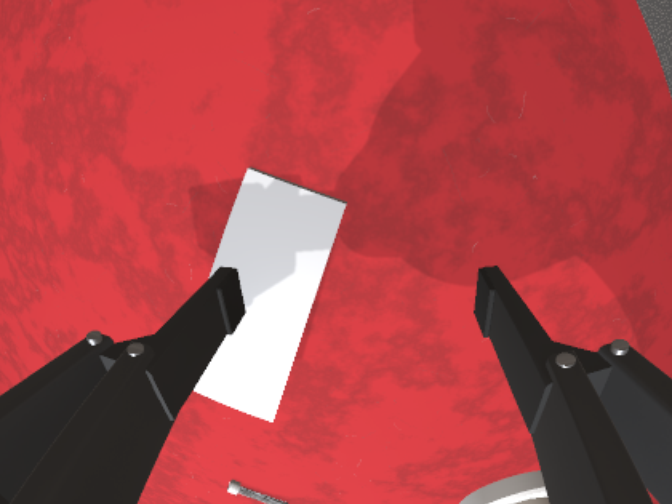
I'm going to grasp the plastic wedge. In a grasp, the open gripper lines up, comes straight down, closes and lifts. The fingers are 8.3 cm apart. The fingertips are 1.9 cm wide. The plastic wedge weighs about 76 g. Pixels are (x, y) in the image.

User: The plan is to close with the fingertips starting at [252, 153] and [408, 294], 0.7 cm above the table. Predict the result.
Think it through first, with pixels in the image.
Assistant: Way in: clear.
The fingers overlap it by 0.5 cm from their tips.
They meet a corner or a slope.
That's too steep for friction to hold.
Answer: It slips out of the fingers as they lift.
